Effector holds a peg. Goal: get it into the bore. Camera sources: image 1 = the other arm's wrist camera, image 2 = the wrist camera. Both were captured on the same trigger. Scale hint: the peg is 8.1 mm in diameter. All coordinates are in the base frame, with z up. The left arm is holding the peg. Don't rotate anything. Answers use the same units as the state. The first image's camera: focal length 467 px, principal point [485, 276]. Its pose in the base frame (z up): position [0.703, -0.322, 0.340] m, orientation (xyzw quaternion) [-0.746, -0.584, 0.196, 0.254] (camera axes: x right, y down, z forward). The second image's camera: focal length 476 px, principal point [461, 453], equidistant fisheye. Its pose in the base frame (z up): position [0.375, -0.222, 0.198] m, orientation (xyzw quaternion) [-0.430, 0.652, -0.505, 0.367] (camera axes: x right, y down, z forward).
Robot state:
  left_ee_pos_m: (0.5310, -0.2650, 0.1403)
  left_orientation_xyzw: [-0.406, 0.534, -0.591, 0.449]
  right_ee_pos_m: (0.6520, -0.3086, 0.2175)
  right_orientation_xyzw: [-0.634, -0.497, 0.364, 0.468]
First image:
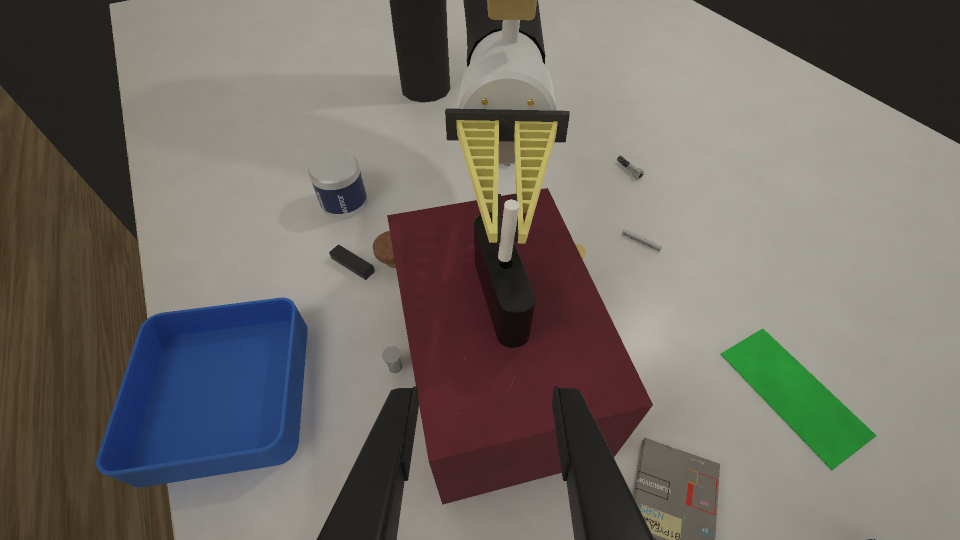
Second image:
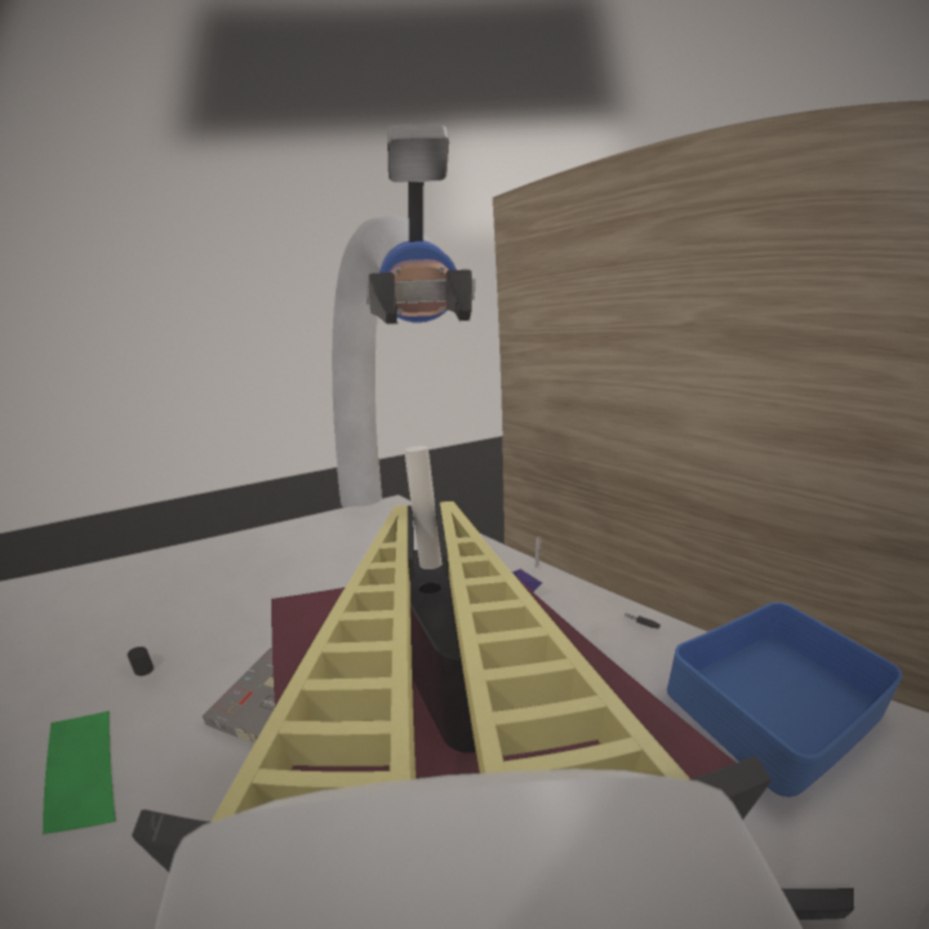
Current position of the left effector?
(0.5310, -0.2650, 0.1403)
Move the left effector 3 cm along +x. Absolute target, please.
(0.5610, -0.2650, 0.1403)
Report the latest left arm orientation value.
[-0.406, 0.534, -0.591, 0.449]
